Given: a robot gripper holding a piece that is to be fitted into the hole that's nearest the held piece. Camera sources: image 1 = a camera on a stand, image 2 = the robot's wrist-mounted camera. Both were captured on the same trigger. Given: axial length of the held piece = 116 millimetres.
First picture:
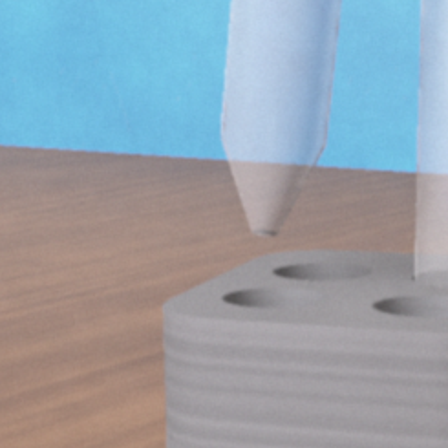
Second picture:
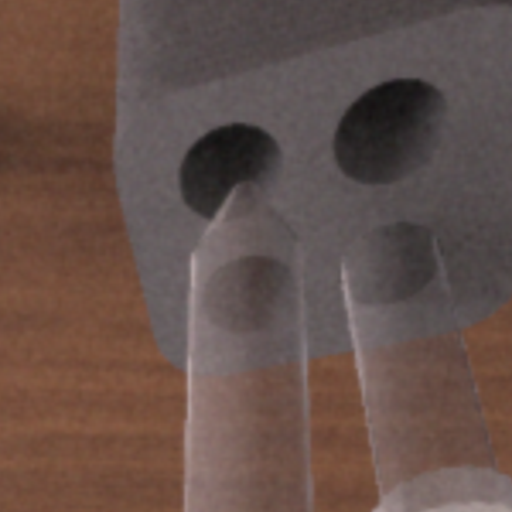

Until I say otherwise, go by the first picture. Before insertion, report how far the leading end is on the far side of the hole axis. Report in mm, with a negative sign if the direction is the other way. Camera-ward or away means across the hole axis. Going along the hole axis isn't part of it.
2.9

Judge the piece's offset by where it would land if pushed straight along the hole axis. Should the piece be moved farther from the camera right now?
No
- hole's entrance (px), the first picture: (275, 297)
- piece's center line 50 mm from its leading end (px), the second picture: (247, 452)
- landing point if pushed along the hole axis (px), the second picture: (242, 156)
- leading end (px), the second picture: (245, 192)
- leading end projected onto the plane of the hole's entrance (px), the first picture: (265, 294)

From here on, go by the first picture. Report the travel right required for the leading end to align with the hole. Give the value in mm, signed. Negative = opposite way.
1.7

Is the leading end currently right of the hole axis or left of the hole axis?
left
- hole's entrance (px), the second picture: (230, 174)
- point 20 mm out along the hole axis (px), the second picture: (236, 248)
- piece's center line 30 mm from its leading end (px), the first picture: (283, 39)
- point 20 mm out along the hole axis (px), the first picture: (275, 170)
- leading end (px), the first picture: (264, 233)

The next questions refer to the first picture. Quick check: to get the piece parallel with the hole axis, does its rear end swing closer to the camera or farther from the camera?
farther

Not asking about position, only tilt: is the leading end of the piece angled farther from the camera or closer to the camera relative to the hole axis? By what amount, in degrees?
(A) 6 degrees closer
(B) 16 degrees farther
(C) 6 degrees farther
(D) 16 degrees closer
C

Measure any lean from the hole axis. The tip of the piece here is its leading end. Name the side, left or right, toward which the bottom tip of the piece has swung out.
left

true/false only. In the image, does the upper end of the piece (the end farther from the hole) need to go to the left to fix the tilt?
true
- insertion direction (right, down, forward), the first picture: [0.02, 0.95, 0.32]
